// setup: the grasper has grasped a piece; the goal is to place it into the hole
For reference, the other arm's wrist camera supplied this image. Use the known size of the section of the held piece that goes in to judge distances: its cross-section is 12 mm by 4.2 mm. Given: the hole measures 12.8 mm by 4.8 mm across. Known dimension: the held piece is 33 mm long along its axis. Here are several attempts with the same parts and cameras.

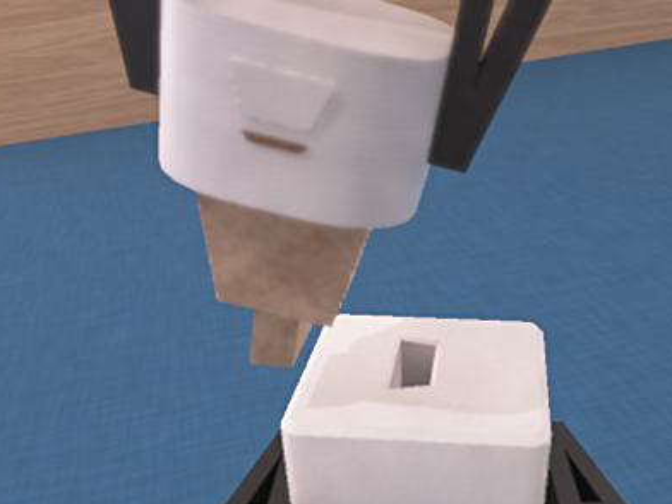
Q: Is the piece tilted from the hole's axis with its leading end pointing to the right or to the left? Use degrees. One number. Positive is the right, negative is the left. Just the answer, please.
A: -12
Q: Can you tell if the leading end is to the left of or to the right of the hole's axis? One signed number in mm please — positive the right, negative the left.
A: -14.6
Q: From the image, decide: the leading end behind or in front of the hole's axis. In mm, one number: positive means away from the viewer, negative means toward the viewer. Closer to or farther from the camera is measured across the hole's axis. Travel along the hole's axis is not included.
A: -6.5
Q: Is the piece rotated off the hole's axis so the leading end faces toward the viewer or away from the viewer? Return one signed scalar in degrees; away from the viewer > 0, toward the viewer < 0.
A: 3
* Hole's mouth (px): (413, 361)
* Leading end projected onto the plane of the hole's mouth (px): (290, 396)
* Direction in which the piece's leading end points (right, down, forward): [-0.22, 0.80, 0.56]

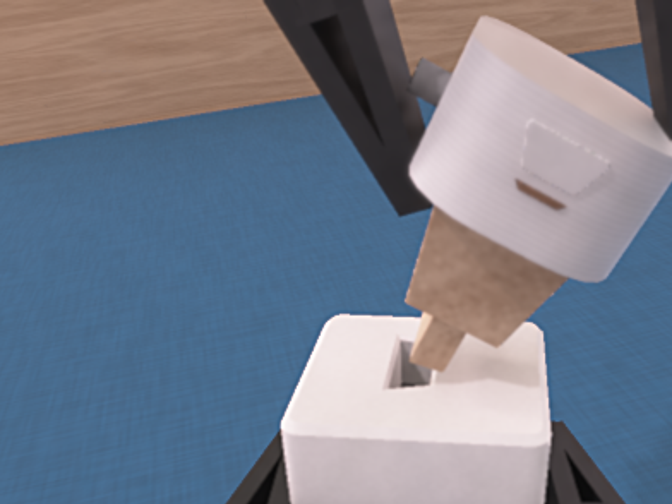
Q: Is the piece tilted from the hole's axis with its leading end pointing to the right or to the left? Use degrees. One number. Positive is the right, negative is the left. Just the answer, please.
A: -26
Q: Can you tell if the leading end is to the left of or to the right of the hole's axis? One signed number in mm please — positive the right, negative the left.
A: 2.0
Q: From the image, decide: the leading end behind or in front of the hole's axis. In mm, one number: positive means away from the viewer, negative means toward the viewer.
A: -1.4
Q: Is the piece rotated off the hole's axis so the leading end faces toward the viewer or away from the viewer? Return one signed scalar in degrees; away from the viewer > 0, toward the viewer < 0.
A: 3
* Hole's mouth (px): (413, 361)
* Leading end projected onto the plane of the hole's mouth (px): (430, 366)
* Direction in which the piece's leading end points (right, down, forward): [-0.44, 0.72, 0.53]

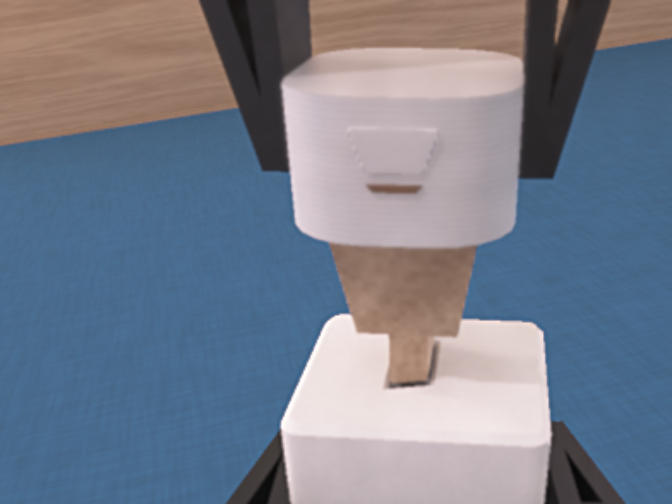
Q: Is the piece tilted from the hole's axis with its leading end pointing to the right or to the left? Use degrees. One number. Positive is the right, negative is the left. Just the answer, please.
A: 0
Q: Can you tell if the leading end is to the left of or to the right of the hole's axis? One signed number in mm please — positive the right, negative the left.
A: 0.0
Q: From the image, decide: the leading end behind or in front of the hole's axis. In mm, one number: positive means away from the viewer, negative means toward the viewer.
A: 0.0
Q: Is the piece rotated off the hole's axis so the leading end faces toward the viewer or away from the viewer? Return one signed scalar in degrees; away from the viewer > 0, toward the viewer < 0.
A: 0
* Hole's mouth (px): (413, 361)
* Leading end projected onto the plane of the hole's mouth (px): (413, 361)
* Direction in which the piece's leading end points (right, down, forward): [-0.01, 0.83, 0.55]

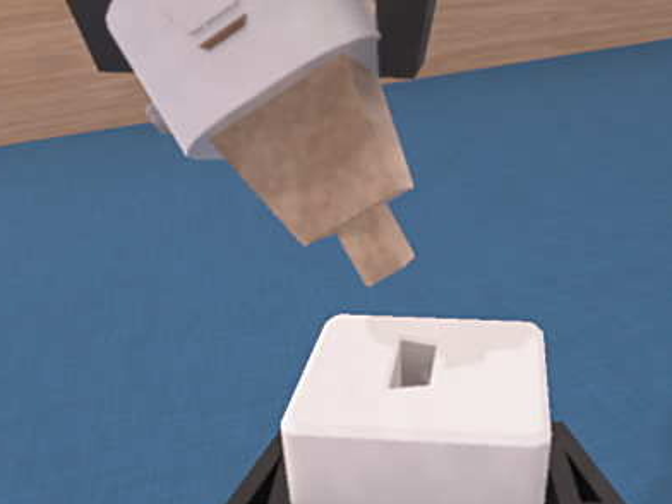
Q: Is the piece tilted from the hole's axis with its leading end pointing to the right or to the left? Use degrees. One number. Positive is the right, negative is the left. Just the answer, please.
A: 29
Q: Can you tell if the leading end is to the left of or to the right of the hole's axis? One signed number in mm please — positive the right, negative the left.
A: -2.1
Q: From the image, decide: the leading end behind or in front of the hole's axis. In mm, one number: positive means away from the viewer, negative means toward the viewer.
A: -2.0
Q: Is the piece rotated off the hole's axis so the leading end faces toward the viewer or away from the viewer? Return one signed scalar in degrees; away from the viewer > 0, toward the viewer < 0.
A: -20
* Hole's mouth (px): (413, 361)
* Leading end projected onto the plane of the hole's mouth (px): (396, 369)
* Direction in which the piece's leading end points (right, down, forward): [0.49, 0.84, 0.23]

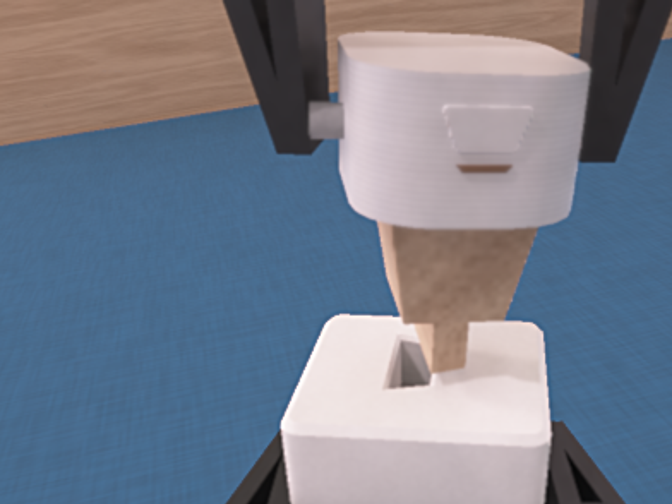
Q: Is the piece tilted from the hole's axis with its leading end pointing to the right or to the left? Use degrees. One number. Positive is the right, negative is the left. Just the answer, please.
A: -3
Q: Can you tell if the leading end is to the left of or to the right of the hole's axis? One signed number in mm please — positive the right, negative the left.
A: 3.1
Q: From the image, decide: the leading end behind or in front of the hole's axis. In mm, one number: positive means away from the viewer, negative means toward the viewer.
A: -0.8
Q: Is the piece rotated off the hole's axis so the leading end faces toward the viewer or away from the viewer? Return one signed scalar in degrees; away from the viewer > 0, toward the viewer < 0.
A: -1
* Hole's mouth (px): (413, 361)
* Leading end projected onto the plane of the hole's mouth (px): (439, 364)
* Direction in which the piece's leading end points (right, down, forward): [-0.05, 0.84, 0.54]

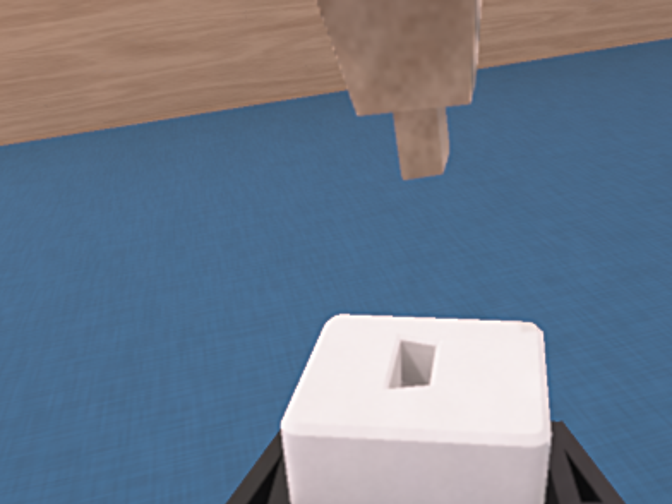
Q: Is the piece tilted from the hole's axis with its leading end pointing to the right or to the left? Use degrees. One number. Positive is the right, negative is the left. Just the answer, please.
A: 7
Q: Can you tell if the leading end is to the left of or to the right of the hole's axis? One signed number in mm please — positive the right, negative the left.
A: 1.8
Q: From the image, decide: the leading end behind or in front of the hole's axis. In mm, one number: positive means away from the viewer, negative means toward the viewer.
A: 3.4
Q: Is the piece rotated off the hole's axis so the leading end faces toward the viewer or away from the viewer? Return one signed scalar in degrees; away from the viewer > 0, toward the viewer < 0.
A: -2
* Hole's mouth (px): (413, 361)
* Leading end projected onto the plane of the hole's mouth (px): (428, 347)
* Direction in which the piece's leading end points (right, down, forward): [0.11, 0.85, 0.52]

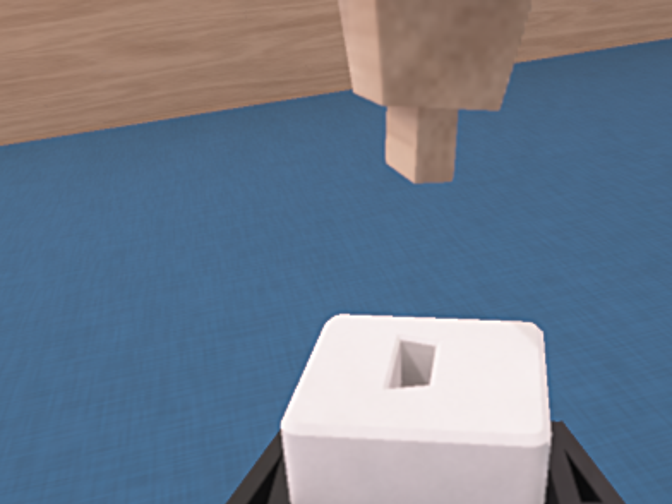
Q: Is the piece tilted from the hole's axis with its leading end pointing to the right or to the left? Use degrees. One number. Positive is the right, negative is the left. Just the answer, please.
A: -4
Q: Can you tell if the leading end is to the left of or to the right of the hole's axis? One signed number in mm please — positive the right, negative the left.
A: 0.8
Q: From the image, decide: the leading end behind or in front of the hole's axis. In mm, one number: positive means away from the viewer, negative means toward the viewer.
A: -2.4
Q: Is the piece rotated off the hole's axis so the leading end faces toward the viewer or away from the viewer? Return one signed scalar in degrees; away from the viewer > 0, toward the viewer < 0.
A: -7
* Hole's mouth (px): (413, 361)
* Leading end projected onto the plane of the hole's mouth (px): (420, 370)
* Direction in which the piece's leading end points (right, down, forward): [-0.06, 0.89, 0.45]

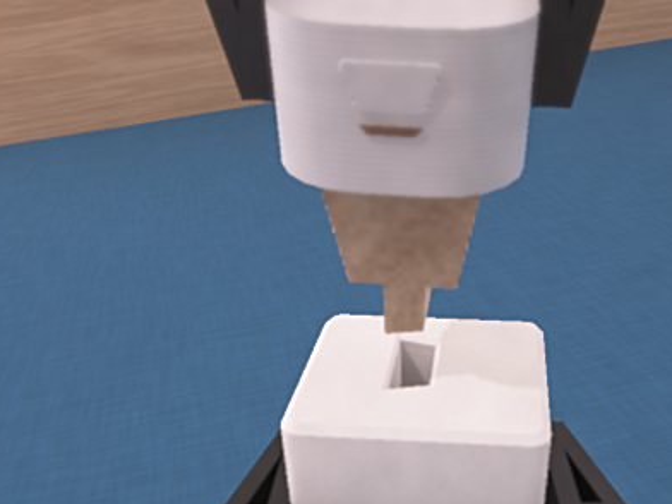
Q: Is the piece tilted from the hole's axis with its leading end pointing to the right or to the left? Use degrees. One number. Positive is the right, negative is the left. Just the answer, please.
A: -1
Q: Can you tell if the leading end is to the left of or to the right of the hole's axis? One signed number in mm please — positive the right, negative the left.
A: -0.4
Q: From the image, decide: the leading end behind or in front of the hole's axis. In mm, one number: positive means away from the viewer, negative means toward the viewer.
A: -1.5
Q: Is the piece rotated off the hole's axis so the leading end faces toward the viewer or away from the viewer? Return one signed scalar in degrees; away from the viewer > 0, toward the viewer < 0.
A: 7
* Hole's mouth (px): (413, 361)
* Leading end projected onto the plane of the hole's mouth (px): (411, 367)
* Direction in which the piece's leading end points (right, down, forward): [-0.03, 0.76, 0.65]
